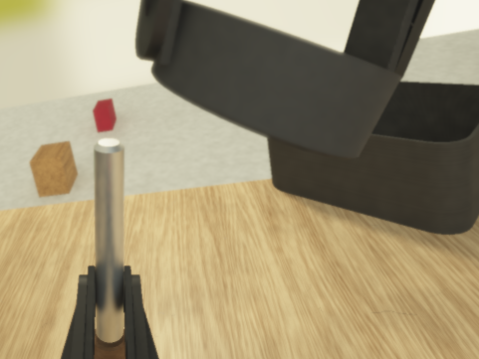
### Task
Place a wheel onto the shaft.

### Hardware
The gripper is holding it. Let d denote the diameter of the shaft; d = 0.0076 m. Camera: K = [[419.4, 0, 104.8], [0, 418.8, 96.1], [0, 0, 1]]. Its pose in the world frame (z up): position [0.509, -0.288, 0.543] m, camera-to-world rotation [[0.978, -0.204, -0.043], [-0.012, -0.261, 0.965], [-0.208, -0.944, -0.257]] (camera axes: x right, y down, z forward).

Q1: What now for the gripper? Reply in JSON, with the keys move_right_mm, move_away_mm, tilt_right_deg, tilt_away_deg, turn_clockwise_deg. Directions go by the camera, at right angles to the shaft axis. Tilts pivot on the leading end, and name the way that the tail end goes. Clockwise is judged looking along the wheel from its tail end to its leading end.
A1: {"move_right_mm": -29.8, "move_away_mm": 9.9, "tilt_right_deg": -19, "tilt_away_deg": -4, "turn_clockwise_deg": 0}
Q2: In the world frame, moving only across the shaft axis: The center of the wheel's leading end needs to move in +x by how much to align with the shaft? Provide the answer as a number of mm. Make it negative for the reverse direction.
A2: -27
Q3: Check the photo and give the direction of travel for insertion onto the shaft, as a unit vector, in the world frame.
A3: [-0.20, 0.00, -0.98]
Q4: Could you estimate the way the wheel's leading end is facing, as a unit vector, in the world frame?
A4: [-0.52, -0.01, -0.85]
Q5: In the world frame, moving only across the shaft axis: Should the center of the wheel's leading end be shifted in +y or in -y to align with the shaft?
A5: +y
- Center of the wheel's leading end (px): [246, 109]
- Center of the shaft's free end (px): [108, 142]
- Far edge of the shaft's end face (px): [110, 138]
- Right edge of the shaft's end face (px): [119, 142]
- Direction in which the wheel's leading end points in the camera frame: [-0.33, 0.91, 0.24]
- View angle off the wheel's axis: 82°
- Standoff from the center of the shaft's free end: 13 mm
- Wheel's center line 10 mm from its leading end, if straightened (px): [250, 60]
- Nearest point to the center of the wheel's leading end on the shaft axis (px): [108, 92]
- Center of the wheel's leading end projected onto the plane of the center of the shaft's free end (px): [241, 167]
